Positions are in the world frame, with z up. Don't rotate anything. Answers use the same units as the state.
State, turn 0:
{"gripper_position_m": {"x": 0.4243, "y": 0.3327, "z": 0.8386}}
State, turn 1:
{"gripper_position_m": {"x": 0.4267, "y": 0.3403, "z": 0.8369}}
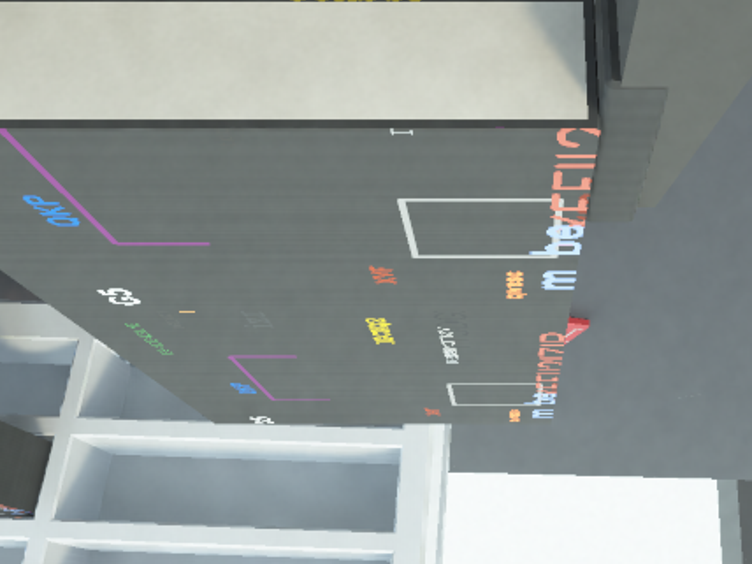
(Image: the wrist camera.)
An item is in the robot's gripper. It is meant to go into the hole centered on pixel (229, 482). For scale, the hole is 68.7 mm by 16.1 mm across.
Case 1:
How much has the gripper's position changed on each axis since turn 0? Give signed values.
{"x": 0.0024, "y": 0.0076, "z": -0.0017}

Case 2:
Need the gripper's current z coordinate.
0.8369 m
